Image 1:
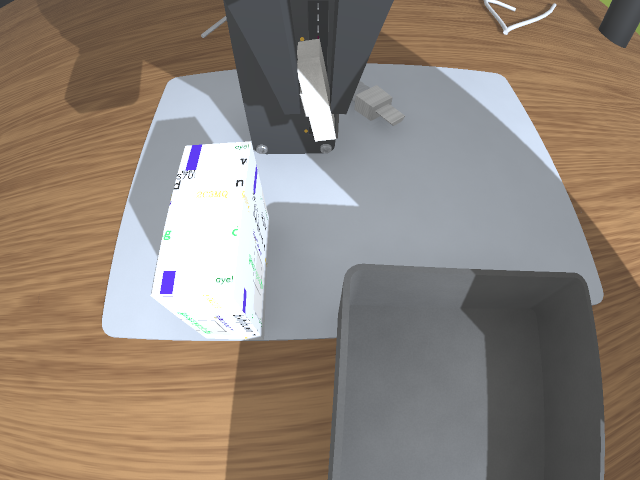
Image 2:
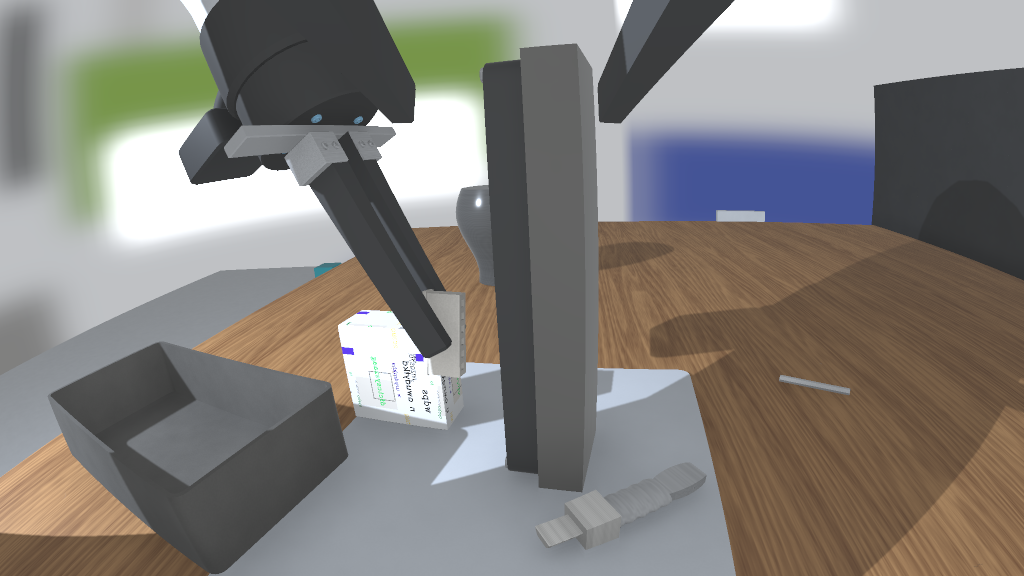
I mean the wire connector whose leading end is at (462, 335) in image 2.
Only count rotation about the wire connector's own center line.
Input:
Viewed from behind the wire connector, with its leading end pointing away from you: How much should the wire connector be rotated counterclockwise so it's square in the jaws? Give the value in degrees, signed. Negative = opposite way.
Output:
-10
